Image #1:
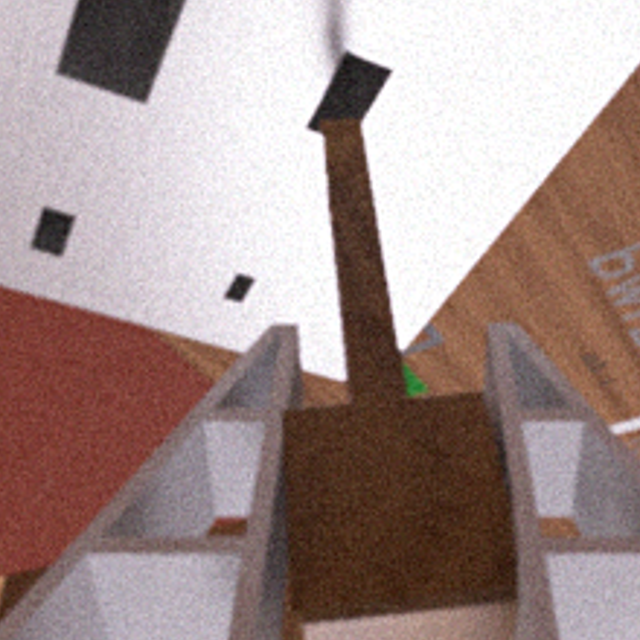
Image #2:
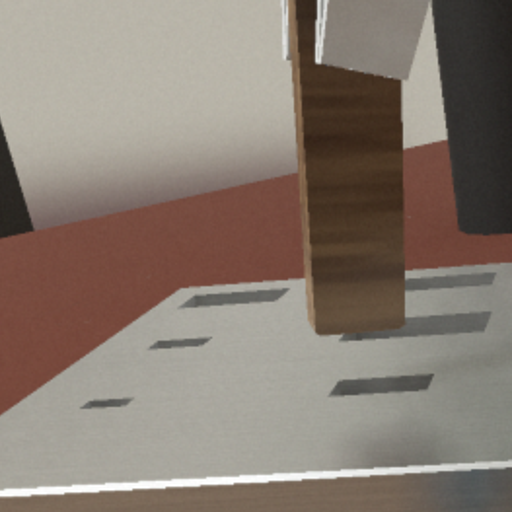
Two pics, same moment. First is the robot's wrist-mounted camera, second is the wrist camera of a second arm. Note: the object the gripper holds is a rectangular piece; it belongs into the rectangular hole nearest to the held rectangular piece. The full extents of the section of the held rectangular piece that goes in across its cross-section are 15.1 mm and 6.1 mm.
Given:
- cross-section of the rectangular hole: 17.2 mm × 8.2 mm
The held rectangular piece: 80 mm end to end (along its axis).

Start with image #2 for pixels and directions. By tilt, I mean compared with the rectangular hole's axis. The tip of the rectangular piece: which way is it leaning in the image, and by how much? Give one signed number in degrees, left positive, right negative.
7°
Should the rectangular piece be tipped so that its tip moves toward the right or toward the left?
Its tip should move toward the right.
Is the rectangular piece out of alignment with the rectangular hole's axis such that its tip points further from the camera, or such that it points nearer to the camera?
Further
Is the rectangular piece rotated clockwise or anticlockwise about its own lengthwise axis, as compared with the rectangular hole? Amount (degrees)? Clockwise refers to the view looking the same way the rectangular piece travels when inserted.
Anticlockwise, 26°
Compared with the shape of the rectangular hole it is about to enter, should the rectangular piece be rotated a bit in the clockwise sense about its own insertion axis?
Yes
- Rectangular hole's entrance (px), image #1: [348, 100]
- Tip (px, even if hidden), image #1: [343, 158]
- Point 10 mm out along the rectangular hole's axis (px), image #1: [346, 144]
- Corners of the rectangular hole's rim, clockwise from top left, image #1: [346, 49], [396, 69], [349, 146], [302, 129]
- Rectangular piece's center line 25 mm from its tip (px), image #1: [358, 270]
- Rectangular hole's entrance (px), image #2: [381, 385]
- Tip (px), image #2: [356, 328]
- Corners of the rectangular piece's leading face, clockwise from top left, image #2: [315, 327], [391, 320], [398, 329], [320, 336]
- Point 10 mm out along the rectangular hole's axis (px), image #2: [372, 328]
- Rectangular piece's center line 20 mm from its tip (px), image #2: [352, 207]
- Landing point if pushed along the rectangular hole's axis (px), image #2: [367, 387]
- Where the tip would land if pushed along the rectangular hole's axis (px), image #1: [345, 112]
